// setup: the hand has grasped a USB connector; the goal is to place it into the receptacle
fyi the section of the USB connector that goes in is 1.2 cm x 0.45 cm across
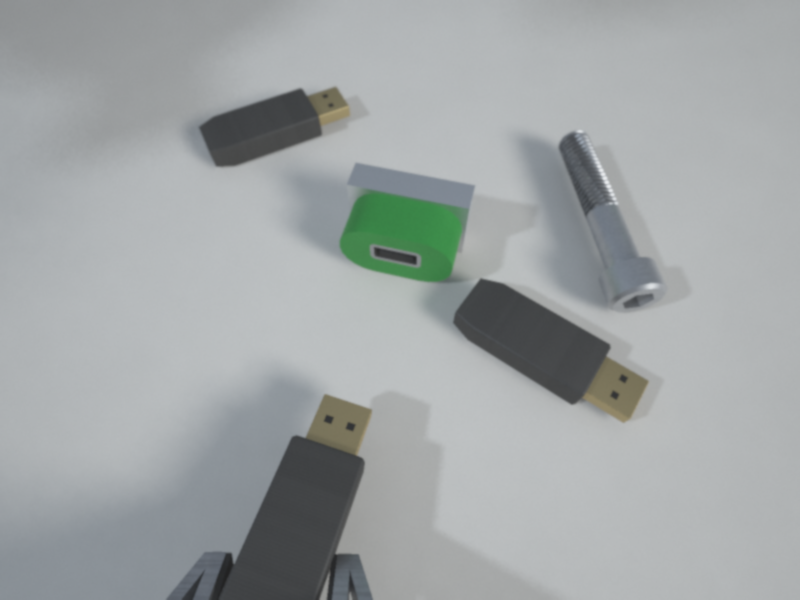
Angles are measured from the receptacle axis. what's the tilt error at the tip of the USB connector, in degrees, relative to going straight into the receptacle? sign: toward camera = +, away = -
-8°

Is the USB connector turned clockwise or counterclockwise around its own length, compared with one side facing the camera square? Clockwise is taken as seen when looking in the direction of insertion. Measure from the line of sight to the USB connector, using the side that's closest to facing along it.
counterclockwise

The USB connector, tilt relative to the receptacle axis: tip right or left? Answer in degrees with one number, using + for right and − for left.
4

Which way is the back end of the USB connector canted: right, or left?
It's canted left.

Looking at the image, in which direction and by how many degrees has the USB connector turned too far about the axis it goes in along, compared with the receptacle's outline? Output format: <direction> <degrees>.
clockwise 4
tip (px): (348, 404)
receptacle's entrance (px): (395, 255)
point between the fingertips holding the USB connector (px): (283, 562)
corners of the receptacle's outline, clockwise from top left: (373, 246), (417, 255), (416, 265), (374, 256)
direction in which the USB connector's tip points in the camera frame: [0.29, -0.77, 0.57]
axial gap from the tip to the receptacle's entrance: 43.6 mm
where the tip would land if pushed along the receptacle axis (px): (395, 256)
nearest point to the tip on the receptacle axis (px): (348, 404)
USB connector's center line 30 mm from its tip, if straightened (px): (305, 540)
